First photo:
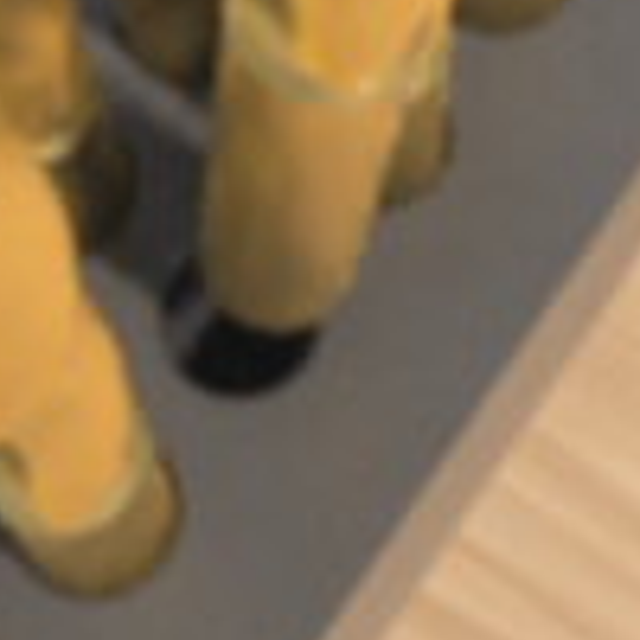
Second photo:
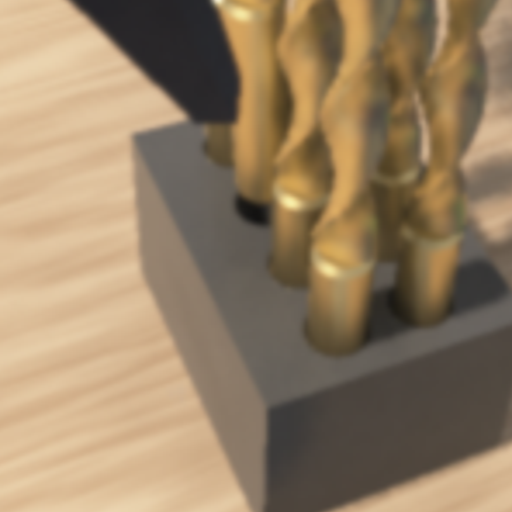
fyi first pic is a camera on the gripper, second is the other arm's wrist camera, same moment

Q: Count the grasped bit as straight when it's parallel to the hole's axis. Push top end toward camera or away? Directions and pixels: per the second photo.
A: away
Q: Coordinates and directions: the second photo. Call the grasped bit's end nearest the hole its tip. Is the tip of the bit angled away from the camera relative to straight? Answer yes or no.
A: yes
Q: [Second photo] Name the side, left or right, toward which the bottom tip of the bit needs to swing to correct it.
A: left
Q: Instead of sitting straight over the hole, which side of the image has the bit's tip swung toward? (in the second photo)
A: Right
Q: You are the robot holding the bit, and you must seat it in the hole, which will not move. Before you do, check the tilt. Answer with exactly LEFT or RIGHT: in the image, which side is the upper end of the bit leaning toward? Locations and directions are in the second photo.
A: LEFT
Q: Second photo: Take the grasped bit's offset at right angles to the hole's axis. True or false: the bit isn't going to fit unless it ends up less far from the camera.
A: False
